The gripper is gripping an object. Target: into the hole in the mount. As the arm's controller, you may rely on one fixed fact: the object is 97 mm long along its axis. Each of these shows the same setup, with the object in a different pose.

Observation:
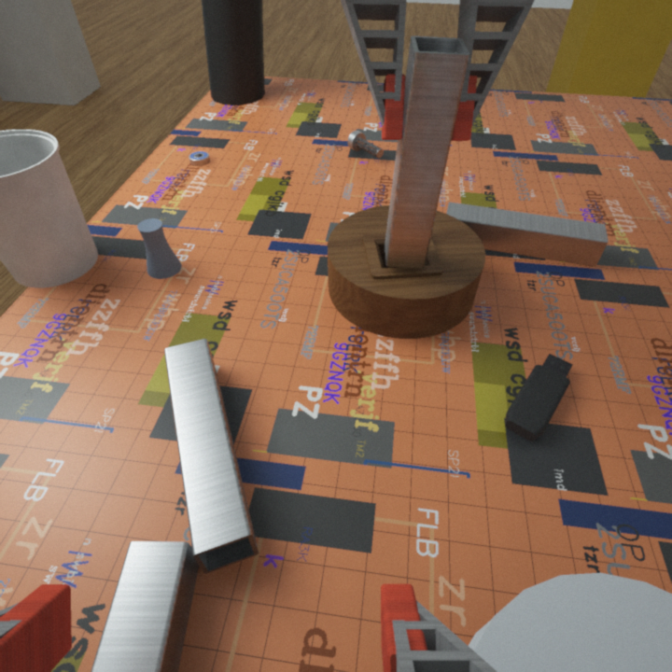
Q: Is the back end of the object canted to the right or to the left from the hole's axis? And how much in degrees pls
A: Right, 2°

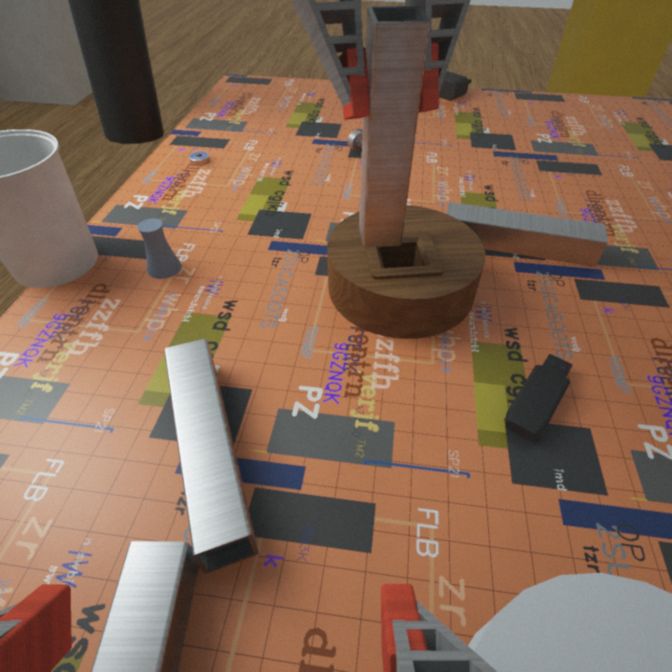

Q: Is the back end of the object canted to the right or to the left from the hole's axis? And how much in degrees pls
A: 0°

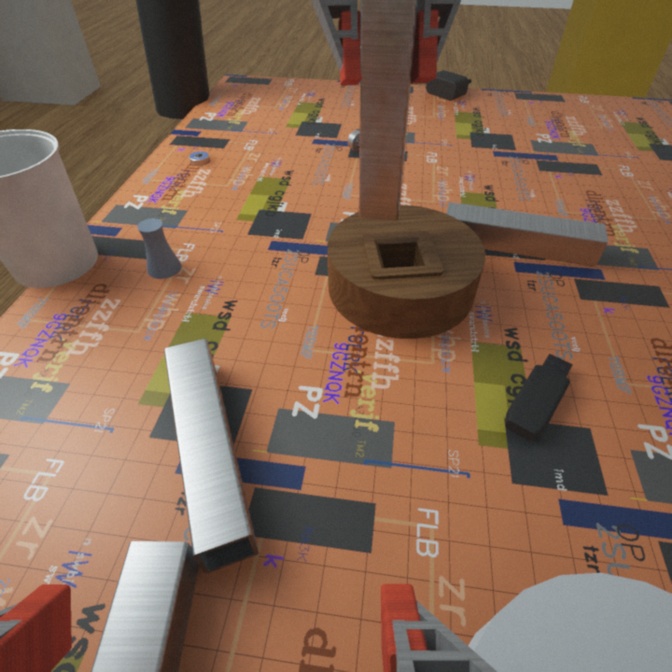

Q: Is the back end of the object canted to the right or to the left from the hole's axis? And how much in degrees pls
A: Left, 1°

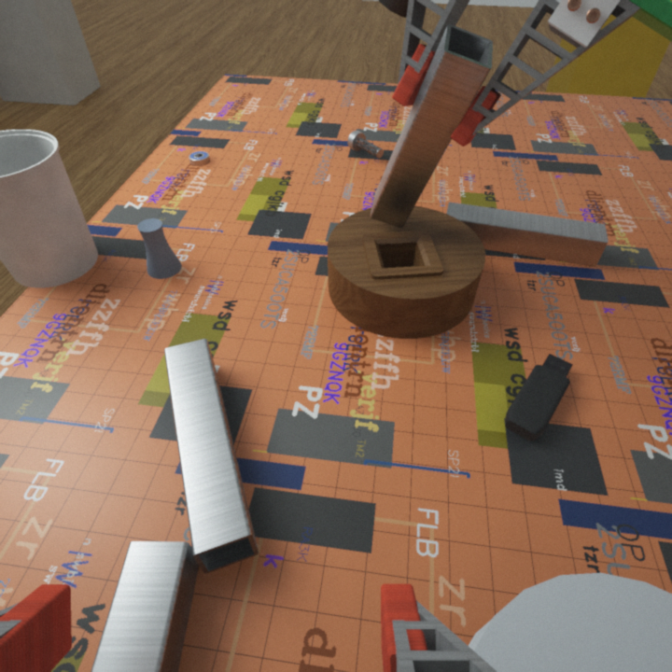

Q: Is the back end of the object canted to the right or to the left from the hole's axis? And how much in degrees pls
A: Right, 16°

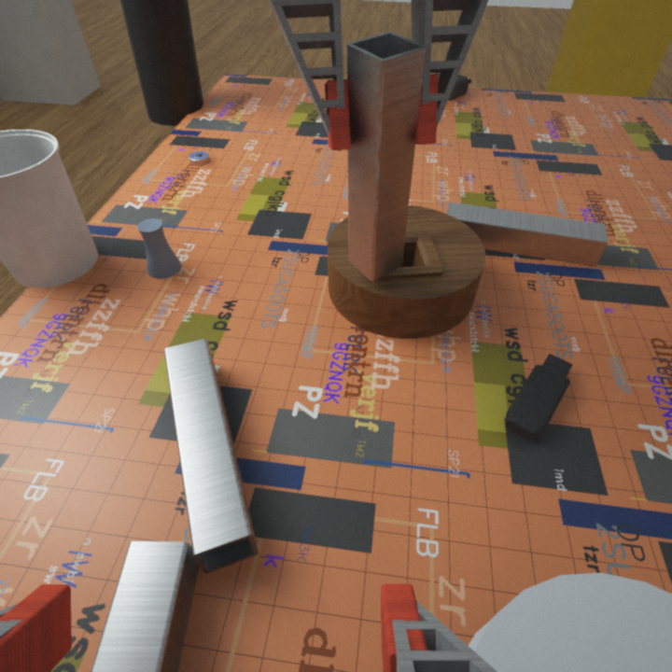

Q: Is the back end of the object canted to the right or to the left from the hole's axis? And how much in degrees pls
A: Left, 1°

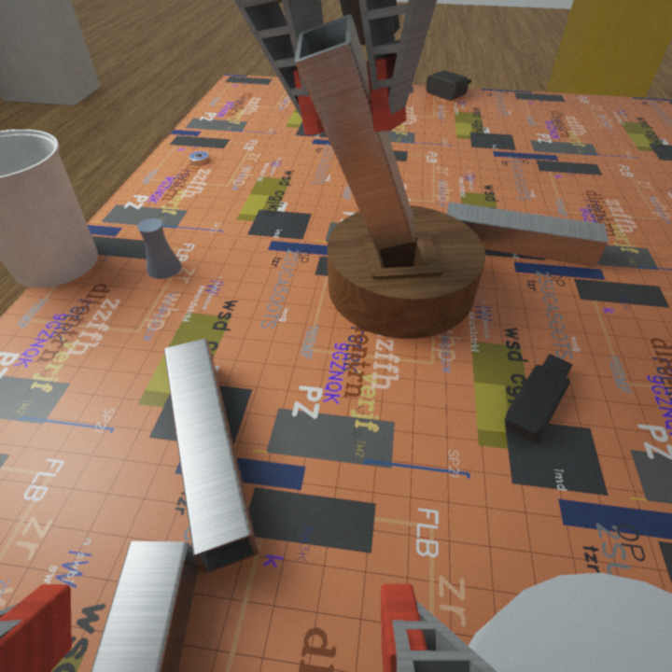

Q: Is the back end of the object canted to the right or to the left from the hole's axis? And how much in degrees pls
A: Left, 18°

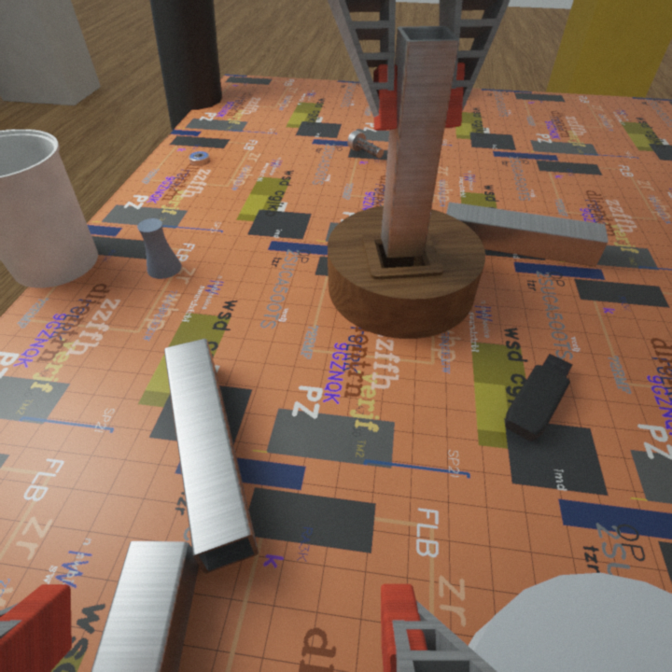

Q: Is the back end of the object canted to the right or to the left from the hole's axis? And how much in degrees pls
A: 0°

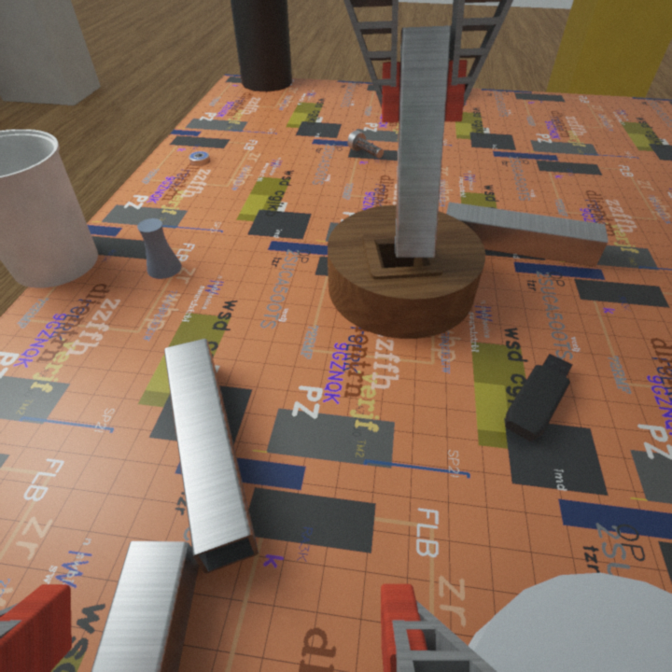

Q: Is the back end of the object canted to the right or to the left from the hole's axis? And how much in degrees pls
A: Left, 5°
